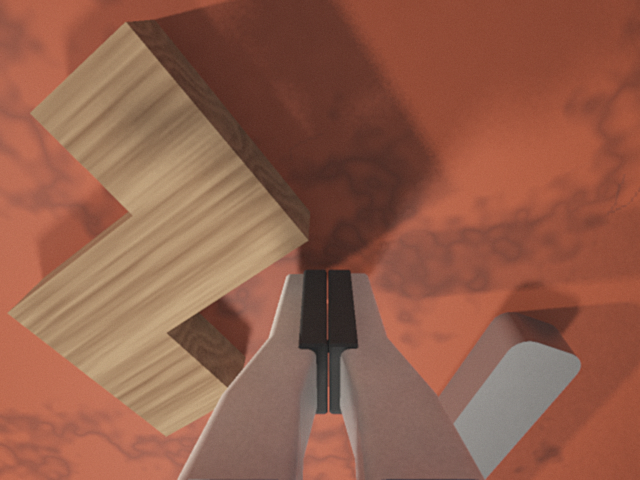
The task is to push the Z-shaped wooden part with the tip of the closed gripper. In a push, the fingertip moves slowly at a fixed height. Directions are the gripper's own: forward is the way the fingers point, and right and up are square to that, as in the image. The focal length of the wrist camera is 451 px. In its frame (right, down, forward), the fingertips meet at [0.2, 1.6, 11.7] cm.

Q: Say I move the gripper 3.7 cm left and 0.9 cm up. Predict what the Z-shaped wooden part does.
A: It slides, and turns counterclockwise by about 20° (seen from above).

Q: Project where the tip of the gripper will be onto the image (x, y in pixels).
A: [179, 271]
